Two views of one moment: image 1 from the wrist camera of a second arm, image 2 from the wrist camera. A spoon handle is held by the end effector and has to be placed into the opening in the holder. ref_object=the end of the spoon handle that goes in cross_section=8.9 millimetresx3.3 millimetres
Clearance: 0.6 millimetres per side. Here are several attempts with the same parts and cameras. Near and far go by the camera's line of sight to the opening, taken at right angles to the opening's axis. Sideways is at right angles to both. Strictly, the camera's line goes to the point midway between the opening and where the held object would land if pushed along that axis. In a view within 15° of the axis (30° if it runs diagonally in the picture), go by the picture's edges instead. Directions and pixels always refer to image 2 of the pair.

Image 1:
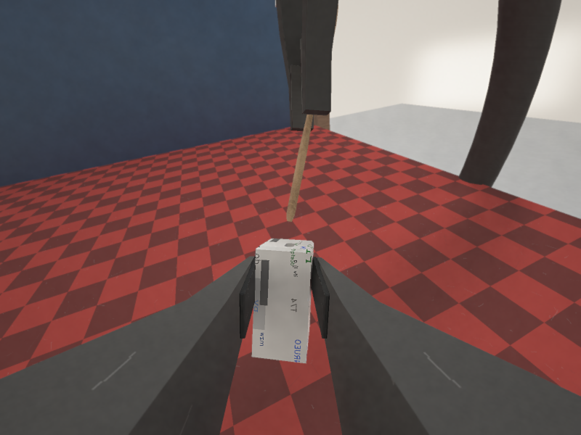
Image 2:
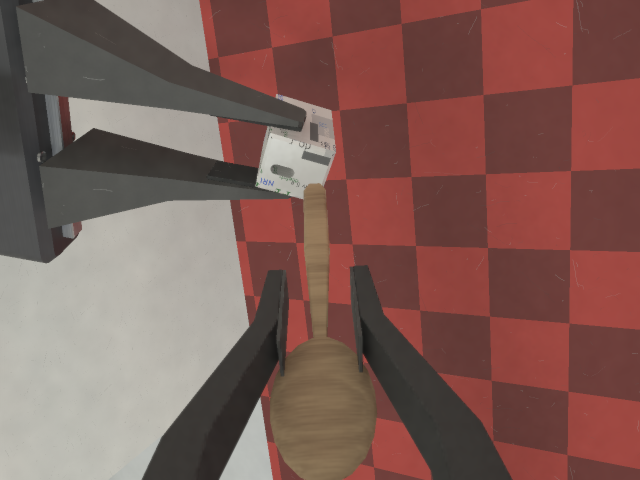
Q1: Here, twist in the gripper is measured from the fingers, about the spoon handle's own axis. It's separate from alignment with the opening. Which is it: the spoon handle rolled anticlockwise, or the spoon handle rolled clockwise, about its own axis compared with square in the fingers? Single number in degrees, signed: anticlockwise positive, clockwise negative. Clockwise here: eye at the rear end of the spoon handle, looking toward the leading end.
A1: 0

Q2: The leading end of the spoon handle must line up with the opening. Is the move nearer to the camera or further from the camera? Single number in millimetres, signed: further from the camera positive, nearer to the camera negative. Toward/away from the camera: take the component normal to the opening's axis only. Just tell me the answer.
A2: -0.6

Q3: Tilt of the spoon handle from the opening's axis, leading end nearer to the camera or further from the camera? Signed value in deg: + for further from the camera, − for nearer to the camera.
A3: -9

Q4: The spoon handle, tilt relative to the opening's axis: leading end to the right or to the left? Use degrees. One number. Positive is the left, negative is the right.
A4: 1

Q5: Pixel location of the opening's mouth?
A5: (282, 171)

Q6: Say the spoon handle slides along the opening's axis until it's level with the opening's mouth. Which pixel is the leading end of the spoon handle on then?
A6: (314, 173)

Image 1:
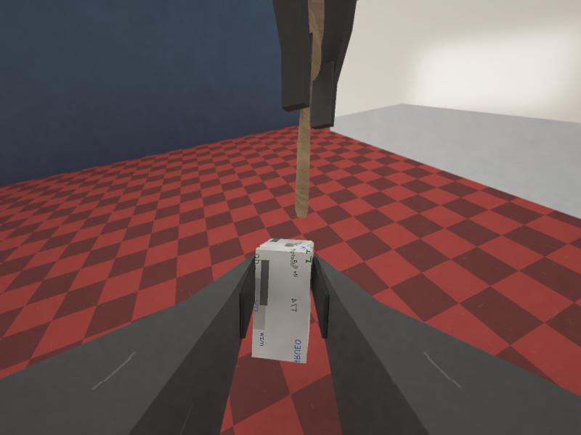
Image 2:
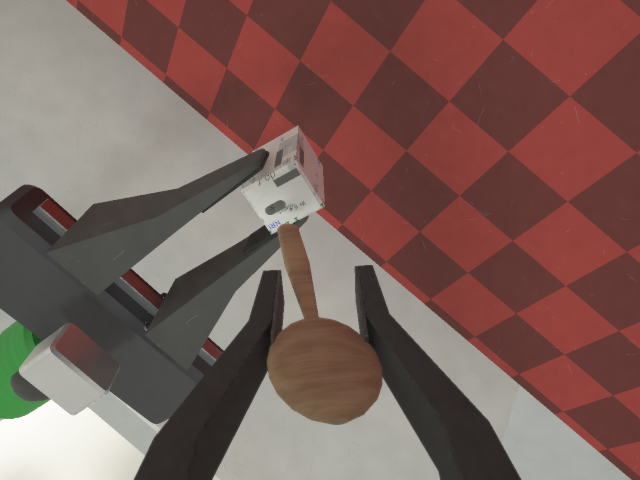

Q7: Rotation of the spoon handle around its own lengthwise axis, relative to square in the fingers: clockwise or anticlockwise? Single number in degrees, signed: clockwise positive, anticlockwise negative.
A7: 3

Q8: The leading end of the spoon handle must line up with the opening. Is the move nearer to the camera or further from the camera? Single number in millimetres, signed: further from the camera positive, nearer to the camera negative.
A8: -1.4

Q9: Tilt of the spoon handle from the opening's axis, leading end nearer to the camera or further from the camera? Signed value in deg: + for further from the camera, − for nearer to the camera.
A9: 7

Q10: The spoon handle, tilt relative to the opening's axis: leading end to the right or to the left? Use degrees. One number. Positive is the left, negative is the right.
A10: 7

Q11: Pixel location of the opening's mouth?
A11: (275, 207)

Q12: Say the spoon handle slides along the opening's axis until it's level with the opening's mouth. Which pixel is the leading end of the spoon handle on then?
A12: (288, 212)

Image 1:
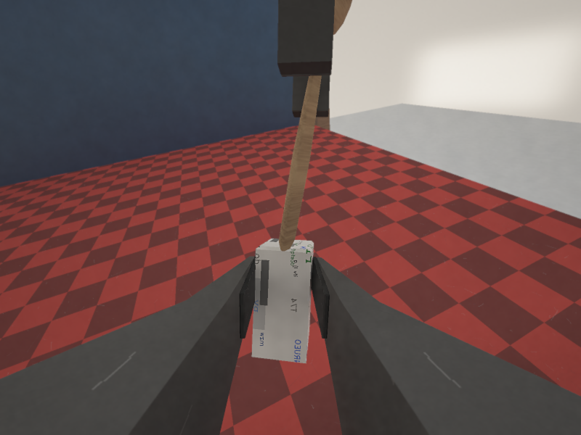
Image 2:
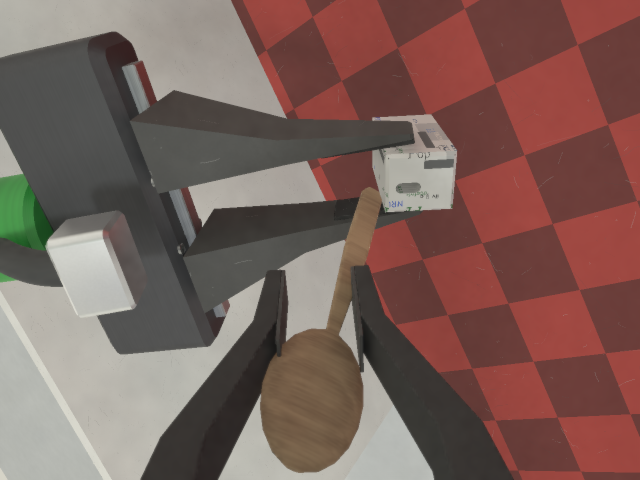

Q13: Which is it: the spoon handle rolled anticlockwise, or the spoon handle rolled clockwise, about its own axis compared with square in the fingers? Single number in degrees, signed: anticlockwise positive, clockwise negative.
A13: -27

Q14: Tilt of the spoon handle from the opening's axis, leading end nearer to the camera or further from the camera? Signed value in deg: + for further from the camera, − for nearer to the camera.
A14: -4

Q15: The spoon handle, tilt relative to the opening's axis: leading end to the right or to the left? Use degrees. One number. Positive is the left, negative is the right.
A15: -17

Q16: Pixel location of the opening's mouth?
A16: (408, 188)

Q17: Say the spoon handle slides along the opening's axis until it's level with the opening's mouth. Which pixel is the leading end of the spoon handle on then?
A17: (373, 190)
